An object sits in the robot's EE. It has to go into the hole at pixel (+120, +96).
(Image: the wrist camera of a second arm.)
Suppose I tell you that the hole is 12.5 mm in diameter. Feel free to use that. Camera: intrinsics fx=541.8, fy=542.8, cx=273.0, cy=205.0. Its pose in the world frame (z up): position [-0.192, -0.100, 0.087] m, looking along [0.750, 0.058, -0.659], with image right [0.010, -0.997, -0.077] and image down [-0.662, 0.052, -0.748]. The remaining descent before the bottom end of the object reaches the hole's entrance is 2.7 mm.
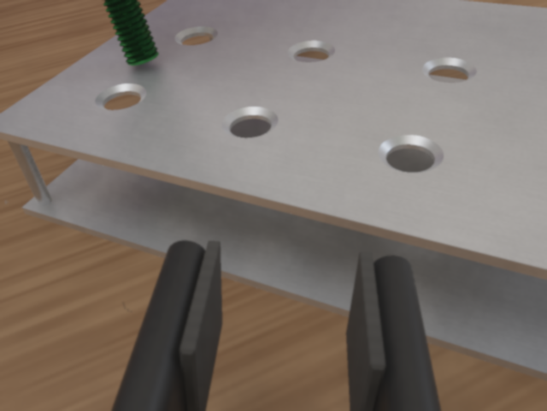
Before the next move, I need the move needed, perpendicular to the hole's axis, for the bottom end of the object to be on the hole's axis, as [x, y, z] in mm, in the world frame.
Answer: [-20.0, 4.2, 0.0]
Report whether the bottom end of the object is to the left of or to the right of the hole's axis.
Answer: Right
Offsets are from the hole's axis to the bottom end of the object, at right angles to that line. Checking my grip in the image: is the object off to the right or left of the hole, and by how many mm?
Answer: Right, 10.4 mm
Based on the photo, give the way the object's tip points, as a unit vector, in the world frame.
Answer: [-0.13, -0.16, -0.98]
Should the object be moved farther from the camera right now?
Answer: No
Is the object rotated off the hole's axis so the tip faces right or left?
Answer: Right
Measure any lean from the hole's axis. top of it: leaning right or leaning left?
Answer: left
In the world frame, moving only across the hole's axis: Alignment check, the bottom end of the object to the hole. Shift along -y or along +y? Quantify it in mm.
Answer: 4.2 mm +y
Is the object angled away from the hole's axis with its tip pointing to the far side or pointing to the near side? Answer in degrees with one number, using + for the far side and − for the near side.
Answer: -10.0
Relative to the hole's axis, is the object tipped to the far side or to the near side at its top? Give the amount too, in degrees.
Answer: 10.0 deg to the far side
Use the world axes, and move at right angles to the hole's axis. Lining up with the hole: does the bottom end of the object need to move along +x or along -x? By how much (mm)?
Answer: 20.0 mm -x
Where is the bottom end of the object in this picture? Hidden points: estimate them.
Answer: (143,59)
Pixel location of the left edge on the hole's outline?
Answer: (101,100)
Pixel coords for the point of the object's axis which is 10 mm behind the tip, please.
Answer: (132,30)
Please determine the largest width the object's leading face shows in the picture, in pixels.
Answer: 33
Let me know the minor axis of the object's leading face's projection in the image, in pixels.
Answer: 9
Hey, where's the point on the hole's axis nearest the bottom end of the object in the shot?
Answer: (118,89)
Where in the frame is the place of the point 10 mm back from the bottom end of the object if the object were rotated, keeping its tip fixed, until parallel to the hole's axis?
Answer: (136,31)
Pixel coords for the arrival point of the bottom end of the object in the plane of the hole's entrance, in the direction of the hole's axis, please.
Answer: (145,66)
